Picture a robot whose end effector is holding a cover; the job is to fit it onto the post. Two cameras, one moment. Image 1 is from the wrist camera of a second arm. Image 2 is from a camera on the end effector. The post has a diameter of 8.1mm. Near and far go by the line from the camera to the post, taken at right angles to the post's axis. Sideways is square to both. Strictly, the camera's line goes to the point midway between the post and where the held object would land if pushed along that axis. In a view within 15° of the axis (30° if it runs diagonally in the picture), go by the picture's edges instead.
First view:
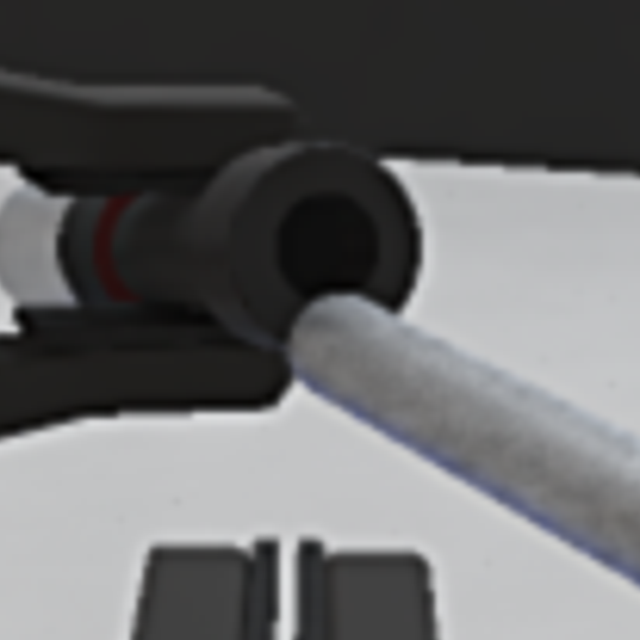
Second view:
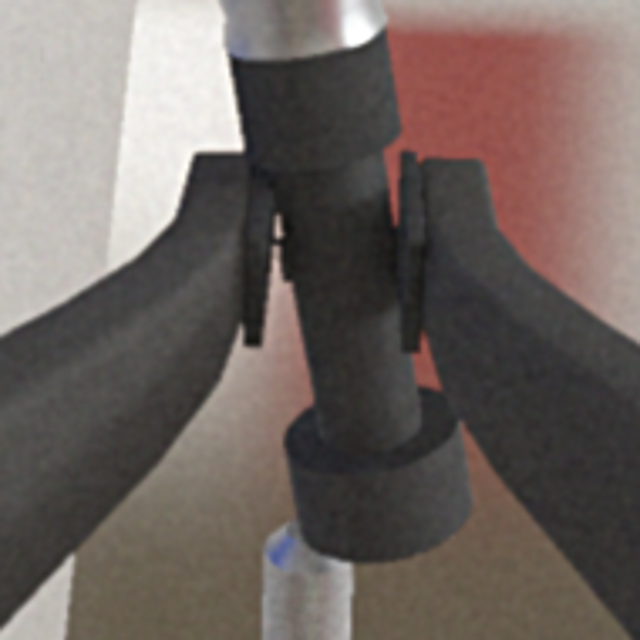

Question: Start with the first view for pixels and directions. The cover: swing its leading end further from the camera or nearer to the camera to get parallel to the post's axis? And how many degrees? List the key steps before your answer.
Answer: Leading end at (327, 247)
50 mm back along its center line: (119, 246)
If it were straight, that would be at (111, 145)
The difference has a component of 50.2 px further from the camera
At about 10.01 px/mm, that's 50.2 / 10.01 = 5.0 mm
Its rear end leans asin(5.0 / 50) = 6° that way, so its leading end points nearer to the camera
So: further, 6°

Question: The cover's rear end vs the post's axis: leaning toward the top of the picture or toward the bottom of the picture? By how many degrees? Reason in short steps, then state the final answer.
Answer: Leading end at (327, 247)
50 mm back along its center line: (119, 246)
If it were straight, that would be at (111, 145)
The difference has a component of 86.2 px toward the bottom of the picture
At about 10.76 px/mm, that's 86.2 / 10.76 = 8.0 mm
Its rear end leans asin(8.0 / 50) = 9° that way, so its leading end points toward the top of the picture
So: down, 9°

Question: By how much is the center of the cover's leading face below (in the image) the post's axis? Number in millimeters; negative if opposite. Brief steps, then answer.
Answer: Leading end at (327, 247), post at (328, 340)
Gap along the axis ≈ 1.6 mm
Pushed straight on, it lands at (336, 251)
Its miss has a component of 83.3 px toward the top of the picture
Scale that way ≈ 13.1 px/mm
Offset = 83.3 / 13.1 = 6.4 mm
So: -6.4
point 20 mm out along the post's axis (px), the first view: (231, 288)
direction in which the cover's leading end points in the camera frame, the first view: [0.38, -0.06, -0.92]
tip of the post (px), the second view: (309, 529)
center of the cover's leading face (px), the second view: (385, 514)
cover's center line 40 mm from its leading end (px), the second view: (316, 100)
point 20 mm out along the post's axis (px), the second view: (315, 327)
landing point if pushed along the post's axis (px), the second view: (385, 530)
